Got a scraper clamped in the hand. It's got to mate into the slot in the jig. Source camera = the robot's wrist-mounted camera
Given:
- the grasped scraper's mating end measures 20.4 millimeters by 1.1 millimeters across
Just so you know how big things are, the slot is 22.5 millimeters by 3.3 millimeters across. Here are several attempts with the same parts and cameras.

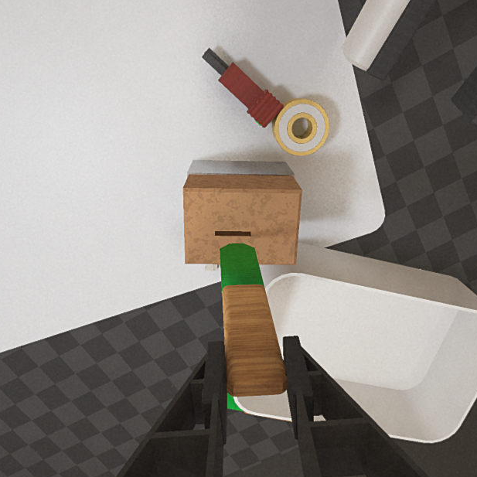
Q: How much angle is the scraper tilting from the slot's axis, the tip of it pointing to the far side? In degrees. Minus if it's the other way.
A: 0
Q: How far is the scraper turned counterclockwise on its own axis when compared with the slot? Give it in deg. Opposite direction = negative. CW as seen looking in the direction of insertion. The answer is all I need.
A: 1
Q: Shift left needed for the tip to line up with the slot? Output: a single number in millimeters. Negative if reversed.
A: 2
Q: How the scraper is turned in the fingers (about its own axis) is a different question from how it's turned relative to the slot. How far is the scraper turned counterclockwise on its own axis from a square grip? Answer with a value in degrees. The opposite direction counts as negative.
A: -4
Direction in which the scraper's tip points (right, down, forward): [-0.08, -0.36, 0.93]

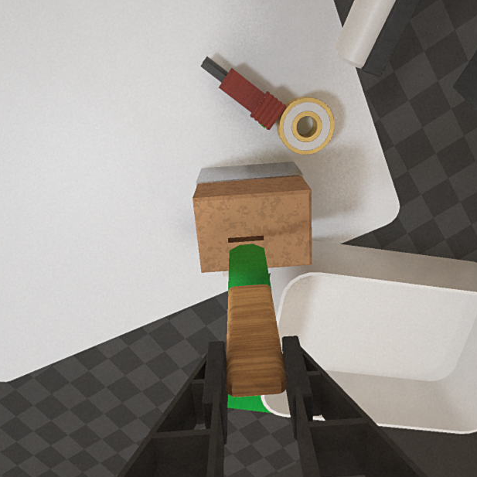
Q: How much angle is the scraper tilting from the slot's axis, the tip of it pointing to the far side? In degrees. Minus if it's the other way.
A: 0
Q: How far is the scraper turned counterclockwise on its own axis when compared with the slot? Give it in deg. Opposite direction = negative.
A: 0
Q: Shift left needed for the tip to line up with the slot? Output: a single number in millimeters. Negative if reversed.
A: 0
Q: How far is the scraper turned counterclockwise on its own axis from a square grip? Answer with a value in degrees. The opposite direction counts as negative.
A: 0
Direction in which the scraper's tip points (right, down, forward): [-0.02, -0.35, 0.94]

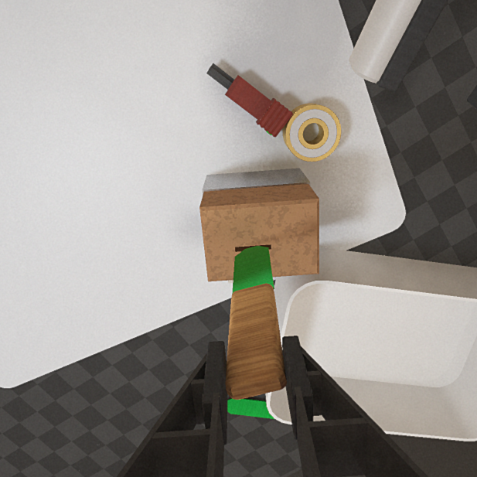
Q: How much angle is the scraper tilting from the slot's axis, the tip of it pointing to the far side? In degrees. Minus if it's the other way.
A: 1
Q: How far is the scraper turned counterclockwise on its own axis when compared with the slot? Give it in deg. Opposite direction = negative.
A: 12
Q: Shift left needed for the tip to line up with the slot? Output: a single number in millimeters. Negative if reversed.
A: -1
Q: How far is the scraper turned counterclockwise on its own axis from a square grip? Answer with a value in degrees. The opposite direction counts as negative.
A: 12
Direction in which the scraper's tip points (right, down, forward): [0.00, -0.33, 0.94]

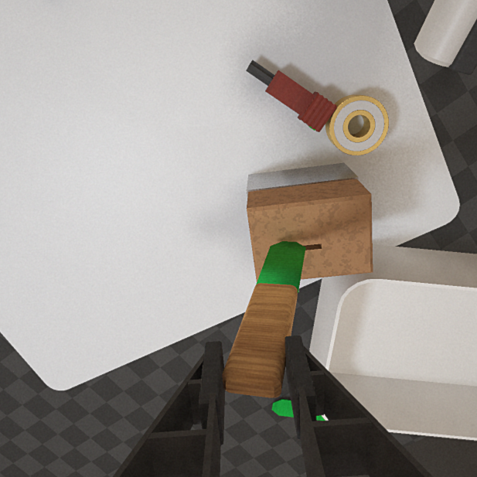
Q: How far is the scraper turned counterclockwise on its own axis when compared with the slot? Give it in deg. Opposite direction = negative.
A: -5
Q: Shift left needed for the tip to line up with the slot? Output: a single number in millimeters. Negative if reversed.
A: -7
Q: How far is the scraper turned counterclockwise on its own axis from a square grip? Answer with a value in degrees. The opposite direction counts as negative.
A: -1
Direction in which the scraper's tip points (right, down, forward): [0.21, -0.37, 0.91]

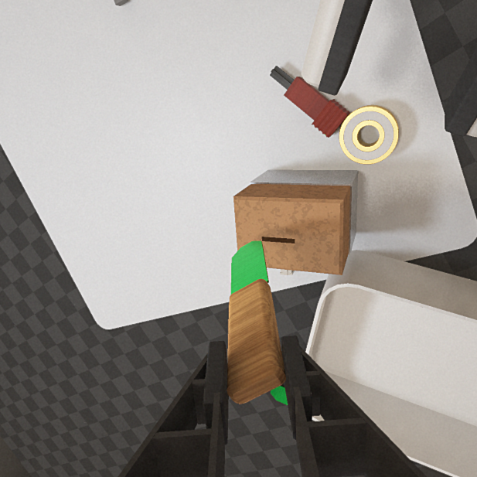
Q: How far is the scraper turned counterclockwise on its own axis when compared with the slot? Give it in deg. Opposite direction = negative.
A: 28
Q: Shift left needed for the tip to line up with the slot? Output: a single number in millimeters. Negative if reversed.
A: -12
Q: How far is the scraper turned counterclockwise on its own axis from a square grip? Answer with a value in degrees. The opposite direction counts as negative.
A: 28
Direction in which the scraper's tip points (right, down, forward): [-0.02, -0.35, 0.94]
